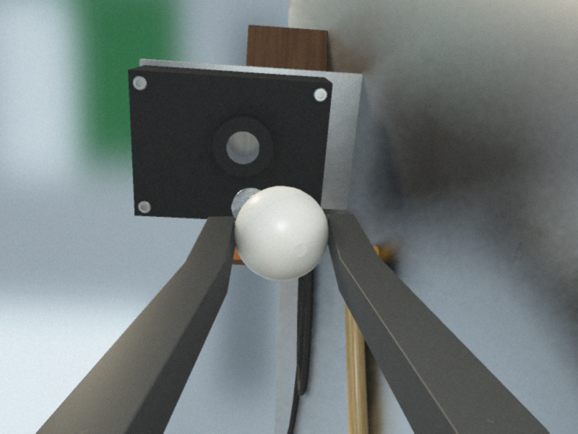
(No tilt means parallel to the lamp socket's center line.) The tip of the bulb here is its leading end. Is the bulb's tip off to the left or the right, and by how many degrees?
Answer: The left, 20°
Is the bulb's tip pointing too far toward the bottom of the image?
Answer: Yes
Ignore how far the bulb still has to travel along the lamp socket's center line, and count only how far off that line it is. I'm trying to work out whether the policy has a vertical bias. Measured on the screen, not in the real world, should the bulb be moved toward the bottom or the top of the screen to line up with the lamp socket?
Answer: Top
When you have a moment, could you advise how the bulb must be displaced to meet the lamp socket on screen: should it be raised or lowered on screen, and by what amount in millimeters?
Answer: Raised, 8 mm
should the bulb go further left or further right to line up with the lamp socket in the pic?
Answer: further left
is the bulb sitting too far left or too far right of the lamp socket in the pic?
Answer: too far right
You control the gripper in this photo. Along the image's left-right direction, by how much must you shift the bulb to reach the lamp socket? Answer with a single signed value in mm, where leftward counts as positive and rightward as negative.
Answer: +5 mm
